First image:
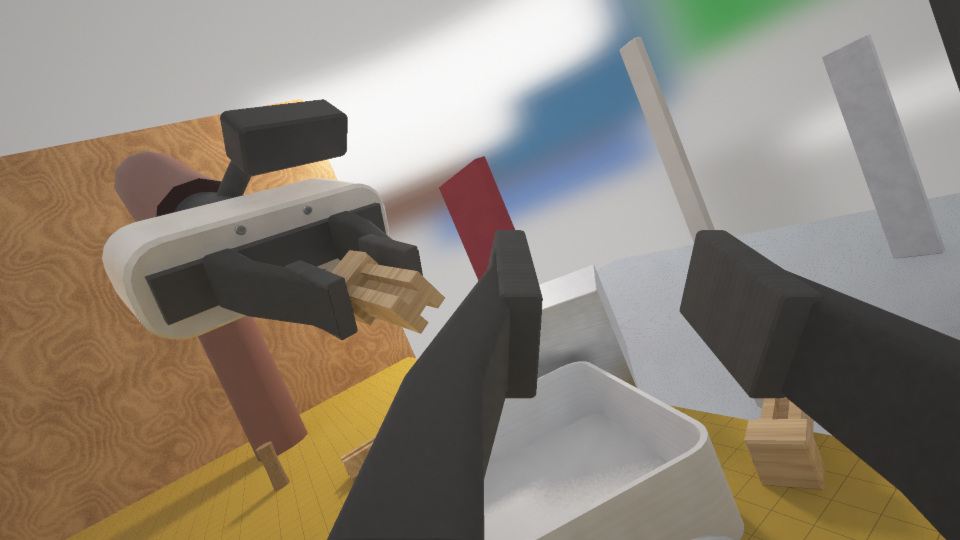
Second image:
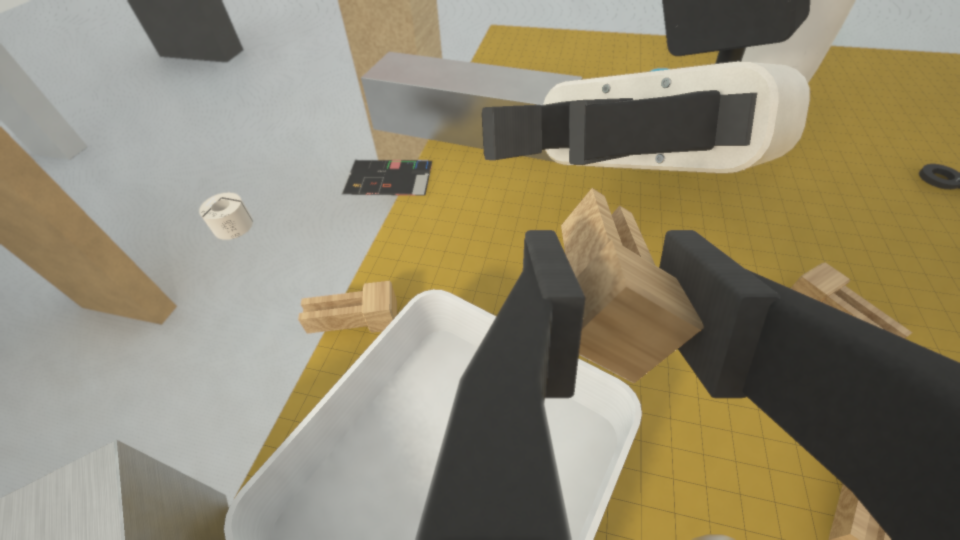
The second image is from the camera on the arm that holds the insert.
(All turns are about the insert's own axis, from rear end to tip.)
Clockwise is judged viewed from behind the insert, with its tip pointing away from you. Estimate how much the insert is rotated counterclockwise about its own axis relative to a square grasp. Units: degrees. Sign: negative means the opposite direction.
-31
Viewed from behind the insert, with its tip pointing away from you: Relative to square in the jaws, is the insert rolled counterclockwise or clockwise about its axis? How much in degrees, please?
clockwise, 31 degrees
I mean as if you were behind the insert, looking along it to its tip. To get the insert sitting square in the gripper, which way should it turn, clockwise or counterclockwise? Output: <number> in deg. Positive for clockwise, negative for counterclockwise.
-31
